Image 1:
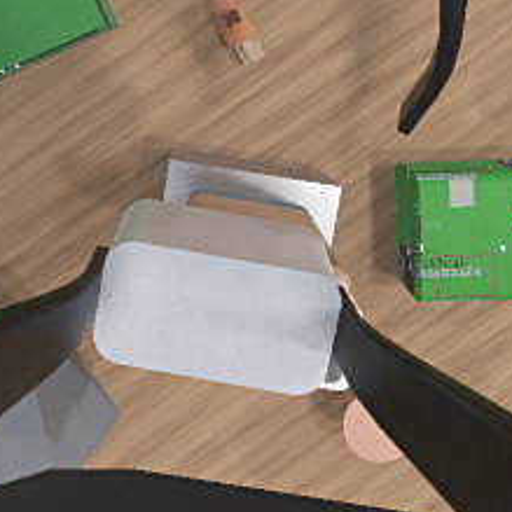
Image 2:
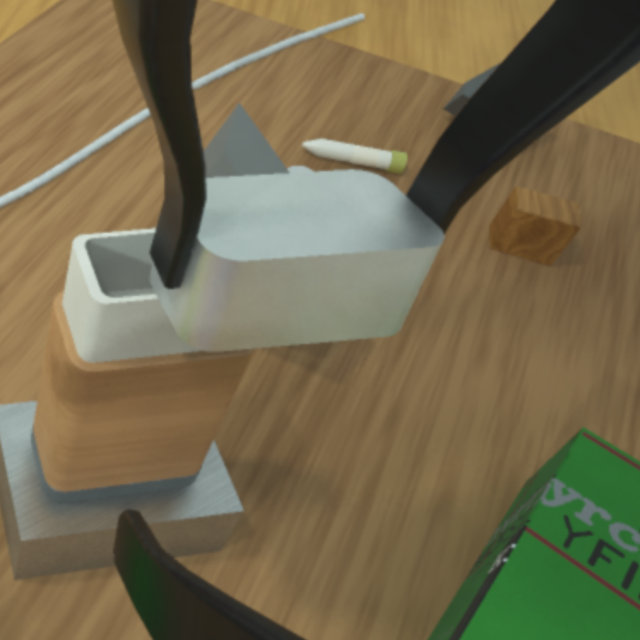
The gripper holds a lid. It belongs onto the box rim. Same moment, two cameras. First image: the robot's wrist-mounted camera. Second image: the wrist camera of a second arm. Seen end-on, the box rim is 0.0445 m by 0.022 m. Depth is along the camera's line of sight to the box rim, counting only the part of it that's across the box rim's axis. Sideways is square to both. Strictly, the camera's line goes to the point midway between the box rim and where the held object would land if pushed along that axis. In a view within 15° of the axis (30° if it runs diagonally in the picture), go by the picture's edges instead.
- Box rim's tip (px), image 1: (271, 336)
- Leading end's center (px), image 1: (218, 265)
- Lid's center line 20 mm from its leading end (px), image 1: (216, 308)
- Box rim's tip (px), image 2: (172, 260)
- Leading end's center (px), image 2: (271, 300)
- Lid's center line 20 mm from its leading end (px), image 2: (296, 227)
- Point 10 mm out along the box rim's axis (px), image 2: (181, 230)
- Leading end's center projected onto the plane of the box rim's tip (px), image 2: (268, 307)
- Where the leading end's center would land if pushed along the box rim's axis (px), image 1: (218, 261)
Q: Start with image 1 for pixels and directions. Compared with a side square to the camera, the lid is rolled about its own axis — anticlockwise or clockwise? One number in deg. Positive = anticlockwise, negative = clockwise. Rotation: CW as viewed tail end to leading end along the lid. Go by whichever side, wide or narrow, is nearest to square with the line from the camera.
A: -7
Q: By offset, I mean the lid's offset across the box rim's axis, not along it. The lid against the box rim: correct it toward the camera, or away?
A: away
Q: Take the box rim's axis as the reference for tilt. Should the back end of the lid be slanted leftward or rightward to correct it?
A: It should be slanted rightward.
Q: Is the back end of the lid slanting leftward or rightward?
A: It slants leftward.
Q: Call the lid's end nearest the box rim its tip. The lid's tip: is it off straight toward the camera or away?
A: Toward, by 7°.
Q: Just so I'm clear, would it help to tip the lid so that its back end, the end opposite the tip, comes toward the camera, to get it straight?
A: Yes
